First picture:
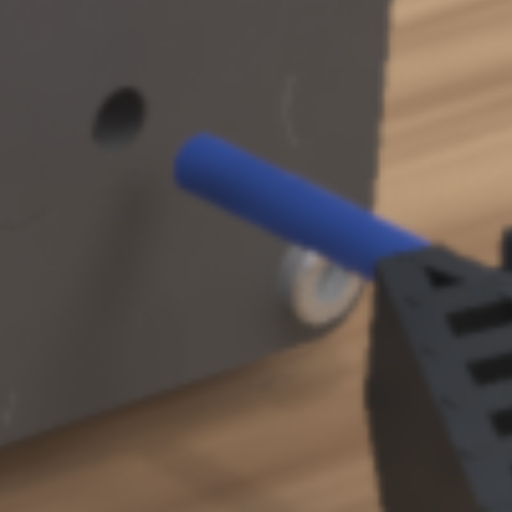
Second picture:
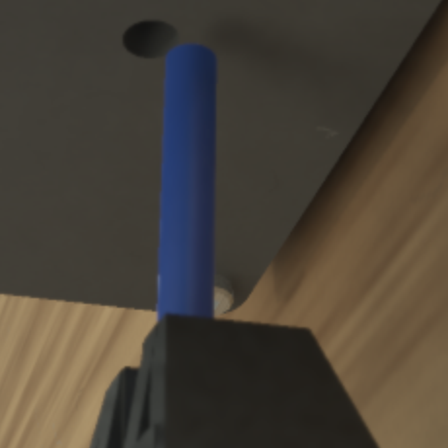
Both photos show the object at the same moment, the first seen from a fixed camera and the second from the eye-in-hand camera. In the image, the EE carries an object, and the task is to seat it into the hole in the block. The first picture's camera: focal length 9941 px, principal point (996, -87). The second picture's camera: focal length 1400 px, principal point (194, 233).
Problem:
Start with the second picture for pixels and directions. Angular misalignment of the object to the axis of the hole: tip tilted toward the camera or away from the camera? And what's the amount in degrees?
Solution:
toward, 2.0 degrees
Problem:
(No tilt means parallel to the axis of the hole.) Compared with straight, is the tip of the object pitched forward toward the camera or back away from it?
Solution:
The tip is pitched forward toward the camera.
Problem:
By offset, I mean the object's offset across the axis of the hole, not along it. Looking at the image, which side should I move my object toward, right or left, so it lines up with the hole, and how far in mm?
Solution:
Left, 3 mm
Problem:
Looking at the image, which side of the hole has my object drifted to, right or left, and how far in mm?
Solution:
Right, 3 mm
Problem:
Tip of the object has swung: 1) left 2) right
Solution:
2
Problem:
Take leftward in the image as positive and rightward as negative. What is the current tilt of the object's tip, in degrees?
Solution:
-4.2°
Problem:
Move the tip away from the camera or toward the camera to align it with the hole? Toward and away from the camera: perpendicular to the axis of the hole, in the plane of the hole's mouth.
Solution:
away
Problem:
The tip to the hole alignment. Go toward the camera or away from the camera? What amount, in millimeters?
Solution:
away, 2 mm
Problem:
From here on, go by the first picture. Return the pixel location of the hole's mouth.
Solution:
(119, 120)
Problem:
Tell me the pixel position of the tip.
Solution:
(195, 162)
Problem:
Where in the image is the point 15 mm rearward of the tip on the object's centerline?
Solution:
(340, 232)
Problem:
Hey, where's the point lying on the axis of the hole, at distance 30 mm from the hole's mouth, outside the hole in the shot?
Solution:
(430, 281)
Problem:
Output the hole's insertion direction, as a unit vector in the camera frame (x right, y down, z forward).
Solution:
[-0.72, -0.33, 0.61]
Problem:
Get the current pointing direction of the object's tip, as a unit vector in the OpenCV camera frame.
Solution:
[-0.69, -0.29, 0.67]
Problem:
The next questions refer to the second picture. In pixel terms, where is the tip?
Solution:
(191, 57)
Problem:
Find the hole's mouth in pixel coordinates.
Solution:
(150, 39)
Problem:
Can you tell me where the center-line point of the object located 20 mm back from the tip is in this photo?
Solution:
(186, 274)
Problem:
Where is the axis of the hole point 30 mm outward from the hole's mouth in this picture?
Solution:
(167, 358)
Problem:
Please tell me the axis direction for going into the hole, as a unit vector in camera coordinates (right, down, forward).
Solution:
[-0.06, -0.83, 0.56]
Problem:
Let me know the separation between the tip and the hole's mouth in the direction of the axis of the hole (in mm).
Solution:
4 mm
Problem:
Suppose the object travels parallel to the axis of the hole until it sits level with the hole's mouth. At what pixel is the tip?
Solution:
(188, 18)
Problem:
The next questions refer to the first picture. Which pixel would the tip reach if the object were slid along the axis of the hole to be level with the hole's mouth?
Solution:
(152, 140)
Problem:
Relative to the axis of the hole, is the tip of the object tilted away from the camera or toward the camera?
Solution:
away
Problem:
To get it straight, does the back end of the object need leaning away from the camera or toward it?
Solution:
Away from the camera
